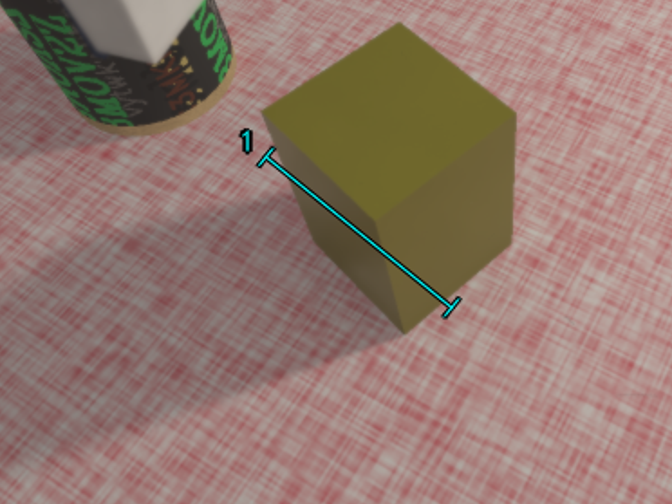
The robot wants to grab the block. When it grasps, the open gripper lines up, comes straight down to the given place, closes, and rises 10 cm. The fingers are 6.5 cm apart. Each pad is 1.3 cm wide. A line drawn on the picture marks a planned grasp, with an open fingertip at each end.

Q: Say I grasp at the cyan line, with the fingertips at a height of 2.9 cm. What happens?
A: It's held firmly, and lifts cleanly.
